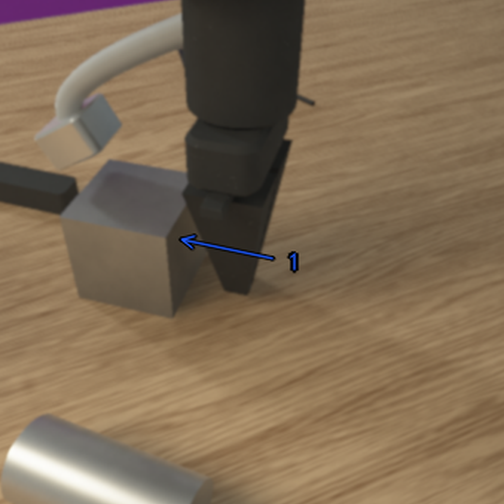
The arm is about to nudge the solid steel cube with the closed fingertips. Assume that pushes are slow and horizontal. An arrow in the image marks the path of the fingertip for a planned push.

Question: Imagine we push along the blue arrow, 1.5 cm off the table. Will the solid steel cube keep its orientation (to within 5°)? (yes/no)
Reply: no
